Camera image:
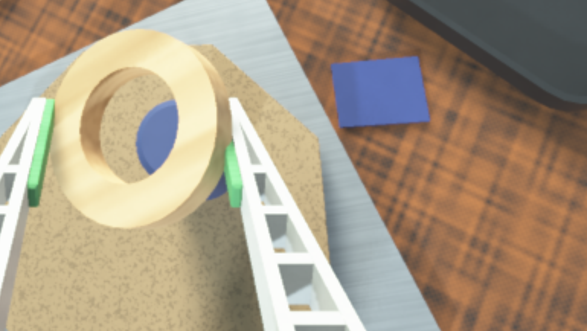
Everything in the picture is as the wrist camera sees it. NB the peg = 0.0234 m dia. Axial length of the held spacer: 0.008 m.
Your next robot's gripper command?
Swing the held spacer's rear end 18° to the right, pivoting on its leading end. Move the held spacer 0.7 mm to the left and 3.7 mm toward the top of the picture. Then push it straight on.
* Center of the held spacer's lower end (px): [146, 129]
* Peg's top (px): [176, 140]
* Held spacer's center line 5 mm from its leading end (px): [134, 126]
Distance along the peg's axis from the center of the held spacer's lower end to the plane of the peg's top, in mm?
Unclear from nearly end-on: probably 28 to 49 mm. A side view would settle it.
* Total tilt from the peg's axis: 18°
